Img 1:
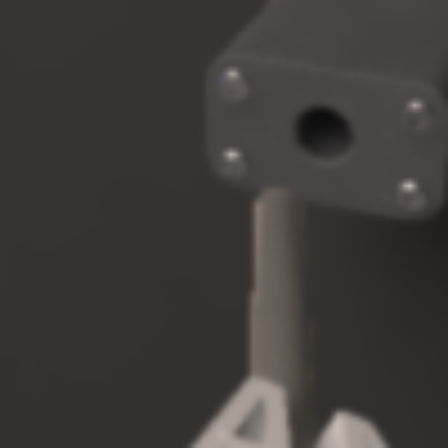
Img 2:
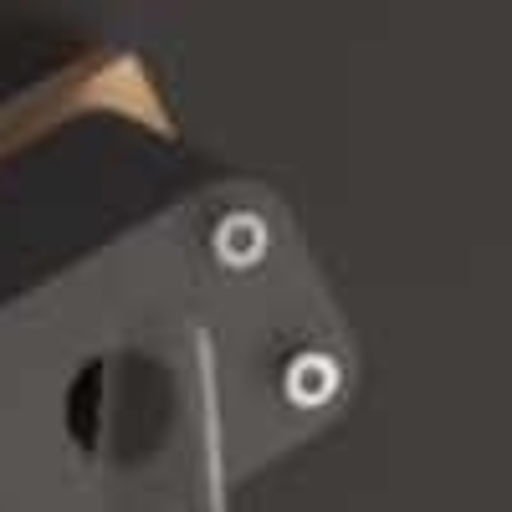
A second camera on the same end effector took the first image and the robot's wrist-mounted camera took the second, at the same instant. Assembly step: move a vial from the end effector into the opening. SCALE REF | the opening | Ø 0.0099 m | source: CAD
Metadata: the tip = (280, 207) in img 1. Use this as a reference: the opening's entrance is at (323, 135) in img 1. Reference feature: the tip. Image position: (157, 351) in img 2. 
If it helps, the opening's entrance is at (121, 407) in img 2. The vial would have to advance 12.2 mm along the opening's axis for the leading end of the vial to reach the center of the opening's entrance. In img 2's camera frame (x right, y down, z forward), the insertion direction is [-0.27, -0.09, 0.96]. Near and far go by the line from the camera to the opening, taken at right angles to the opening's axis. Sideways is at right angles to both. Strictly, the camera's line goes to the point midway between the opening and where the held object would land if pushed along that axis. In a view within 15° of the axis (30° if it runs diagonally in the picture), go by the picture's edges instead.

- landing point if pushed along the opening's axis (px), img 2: (113, 310)
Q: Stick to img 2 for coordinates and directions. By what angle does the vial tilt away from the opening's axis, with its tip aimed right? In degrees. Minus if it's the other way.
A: +18
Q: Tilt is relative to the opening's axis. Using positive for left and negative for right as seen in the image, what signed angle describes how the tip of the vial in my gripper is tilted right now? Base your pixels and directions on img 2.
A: -18°
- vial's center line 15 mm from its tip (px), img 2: (157, 446)
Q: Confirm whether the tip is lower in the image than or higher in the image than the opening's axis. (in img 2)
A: higher
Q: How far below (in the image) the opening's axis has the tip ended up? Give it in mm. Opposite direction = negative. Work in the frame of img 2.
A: -8.5
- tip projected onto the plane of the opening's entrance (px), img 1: (303, 173)
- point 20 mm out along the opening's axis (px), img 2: (198, 494)
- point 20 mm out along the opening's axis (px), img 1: (285, 190)
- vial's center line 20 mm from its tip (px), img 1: (281, 274)
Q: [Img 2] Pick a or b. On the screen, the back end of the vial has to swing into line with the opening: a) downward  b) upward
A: b
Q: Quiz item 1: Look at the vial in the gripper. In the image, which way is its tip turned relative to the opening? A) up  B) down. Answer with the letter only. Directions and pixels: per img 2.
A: A
